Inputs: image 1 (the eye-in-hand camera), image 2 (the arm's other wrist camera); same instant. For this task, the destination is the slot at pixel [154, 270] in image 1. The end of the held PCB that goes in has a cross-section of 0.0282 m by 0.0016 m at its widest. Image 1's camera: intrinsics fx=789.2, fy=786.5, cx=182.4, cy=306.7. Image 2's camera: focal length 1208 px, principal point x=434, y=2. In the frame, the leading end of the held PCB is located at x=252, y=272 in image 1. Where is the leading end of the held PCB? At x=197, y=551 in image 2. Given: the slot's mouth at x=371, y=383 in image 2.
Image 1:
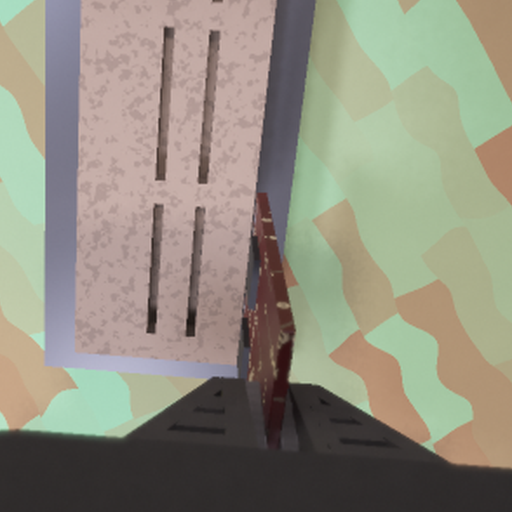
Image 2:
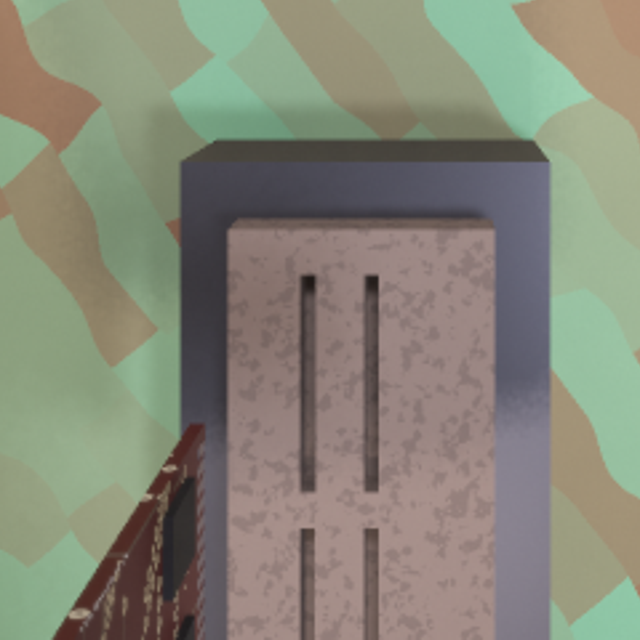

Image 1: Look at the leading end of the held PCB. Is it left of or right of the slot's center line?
Right
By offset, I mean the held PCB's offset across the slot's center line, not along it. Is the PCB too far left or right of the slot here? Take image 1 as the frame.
right
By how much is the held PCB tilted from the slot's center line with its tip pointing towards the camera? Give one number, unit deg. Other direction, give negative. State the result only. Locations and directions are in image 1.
+1.5
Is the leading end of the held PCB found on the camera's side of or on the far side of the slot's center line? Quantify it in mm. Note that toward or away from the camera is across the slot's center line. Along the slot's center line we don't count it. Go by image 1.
Camera's side, 10.0 mm
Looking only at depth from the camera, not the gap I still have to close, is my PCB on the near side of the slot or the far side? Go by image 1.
It's on the near side.
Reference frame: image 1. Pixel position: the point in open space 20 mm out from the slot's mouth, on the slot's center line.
x=147, y=309
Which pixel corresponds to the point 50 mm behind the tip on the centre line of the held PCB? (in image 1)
x=272, y=437
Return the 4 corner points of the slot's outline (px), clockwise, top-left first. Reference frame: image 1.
x=153, y=203, x=163, y=204, x=155, y=334, x=146, y=333
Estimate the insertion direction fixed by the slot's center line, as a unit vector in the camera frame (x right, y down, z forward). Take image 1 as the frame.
[0.03, -0.39, 0.92]
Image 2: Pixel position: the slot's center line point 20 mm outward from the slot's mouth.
x=362, y=438
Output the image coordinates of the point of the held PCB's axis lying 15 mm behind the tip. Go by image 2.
x=166, y=616
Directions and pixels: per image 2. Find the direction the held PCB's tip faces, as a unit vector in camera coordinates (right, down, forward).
[0.00, 0.03, 1.00]
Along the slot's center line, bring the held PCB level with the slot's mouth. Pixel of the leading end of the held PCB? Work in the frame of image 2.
x=234, y=465
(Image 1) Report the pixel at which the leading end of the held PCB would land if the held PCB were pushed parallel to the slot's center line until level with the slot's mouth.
x=246, y=228
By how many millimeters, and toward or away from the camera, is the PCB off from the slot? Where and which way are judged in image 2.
15.6 mm away from the camera.
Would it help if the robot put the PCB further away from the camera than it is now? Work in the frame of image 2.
No
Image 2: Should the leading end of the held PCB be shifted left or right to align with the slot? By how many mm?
Right, 13.8 mm
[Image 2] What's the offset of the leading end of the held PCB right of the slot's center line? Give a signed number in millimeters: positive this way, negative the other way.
-13.8
